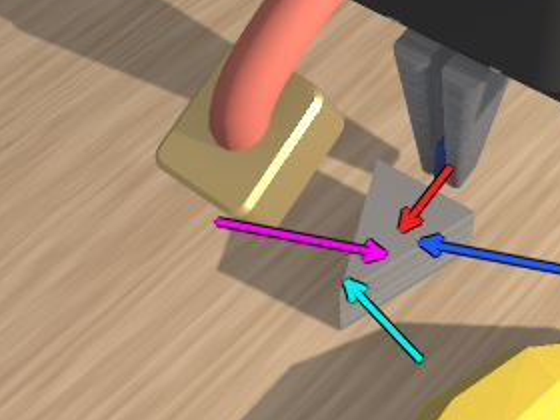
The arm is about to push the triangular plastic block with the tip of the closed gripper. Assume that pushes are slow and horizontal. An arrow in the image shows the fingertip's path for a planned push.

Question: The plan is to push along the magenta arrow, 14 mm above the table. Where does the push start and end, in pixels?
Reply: From (218, 221) to (382, 253)

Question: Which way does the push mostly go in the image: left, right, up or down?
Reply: right

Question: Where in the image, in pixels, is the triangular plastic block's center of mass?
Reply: (397, 239)

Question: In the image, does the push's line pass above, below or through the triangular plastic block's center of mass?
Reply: Below it

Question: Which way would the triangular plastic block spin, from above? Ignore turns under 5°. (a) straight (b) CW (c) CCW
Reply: c
